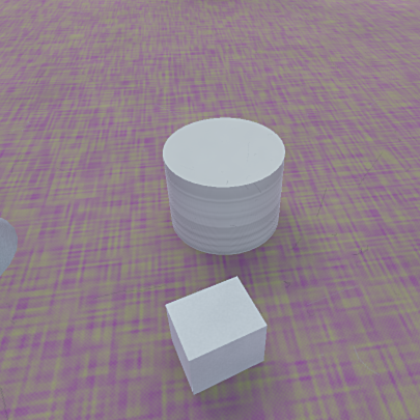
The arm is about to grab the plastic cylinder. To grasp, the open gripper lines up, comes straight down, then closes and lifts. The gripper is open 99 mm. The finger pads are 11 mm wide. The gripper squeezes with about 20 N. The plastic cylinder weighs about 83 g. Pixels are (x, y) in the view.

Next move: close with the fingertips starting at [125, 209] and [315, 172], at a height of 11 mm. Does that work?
Yes
